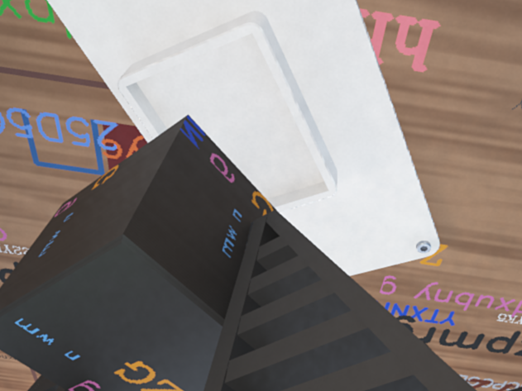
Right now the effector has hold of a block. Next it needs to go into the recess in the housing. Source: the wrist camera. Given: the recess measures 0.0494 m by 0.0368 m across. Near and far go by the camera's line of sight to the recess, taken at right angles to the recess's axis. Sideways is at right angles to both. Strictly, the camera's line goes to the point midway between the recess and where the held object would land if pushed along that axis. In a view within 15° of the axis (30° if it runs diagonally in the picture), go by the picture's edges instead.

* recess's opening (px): [233, 141]
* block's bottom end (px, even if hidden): [208, 241]
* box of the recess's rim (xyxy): [125, 32, 329, 224]
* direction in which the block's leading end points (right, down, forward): [0.07, -0.62, 0.78]
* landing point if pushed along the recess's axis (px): [241, 140]
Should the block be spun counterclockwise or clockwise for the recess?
Clockwise
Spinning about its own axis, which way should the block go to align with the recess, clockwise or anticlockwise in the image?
It should go clockwise.
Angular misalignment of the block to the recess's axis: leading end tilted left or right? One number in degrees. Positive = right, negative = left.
0.5
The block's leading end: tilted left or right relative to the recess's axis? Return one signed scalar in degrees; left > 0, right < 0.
-0.5
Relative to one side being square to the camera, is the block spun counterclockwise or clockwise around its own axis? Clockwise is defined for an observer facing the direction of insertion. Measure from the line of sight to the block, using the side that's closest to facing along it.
clockwise
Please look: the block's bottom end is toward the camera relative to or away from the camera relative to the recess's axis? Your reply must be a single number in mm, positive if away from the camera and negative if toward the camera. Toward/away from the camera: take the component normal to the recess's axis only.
-1
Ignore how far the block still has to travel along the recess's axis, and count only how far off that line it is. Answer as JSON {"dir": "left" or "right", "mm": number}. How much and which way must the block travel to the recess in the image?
{"dir": "left", "mm": 2}
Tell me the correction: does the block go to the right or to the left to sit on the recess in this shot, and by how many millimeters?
To the left, 2 millimeters
